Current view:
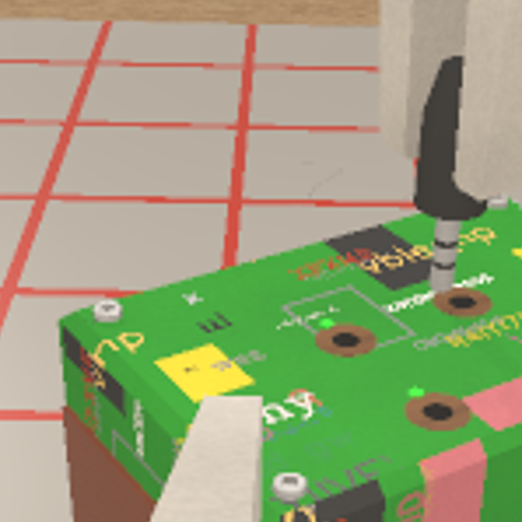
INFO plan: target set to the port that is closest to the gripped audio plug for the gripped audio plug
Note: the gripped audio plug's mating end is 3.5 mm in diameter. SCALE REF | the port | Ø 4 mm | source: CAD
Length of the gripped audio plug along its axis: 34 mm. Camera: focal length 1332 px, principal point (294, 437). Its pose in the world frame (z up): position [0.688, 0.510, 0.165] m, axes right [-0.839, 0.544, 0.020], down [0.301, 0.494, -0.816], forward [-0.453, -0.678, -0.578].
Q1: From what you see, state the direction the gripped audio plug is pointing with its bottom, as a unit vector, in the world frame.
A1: [-0.01, -0.04, -1.00]
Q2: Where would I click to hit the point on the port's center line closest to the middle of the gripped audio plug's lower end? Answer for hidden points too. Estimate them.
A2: (463, 293)
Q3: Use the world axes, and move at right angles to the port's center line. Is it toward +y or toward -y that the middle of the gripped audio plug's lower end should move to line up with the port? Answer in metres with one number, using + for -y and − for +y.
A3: -0.003
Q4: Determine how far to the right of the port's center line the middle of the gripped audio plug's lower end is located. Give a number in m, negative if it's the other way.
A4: -0.003
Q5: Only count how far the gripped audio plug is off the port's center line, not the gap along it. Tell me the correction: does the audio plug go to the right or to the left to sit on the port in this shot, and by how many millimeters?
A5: To the right, 3 millimeters
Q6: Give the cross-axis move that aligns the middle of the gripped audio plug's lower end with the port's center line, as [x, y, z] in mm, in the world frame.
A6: [-2.0, 2.9, 0.0]
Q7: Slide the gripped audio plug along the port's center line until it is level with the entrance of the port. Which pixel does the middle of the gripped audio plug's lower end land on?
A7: (439, 297)
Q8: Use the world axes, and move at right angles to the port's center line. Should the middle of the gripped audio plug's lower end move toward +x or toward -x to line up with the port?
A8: -x
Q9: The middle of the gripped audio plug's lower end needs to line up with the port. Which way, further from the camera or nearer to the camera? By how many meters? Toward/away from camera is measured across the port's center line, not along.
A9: nearer, 0.001 m
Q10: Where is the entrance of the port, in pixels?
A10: (462, 302)
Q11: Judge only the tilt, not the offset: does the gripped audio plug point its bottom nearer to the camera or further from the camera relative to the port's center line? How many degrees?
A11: further, 2°
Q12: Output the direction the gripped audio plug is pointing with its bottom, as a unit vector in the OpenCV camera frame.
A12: [-0.03, 0.79, 0.61]
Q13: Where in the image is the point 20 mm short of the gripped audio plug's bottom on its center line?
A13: (455, 164)
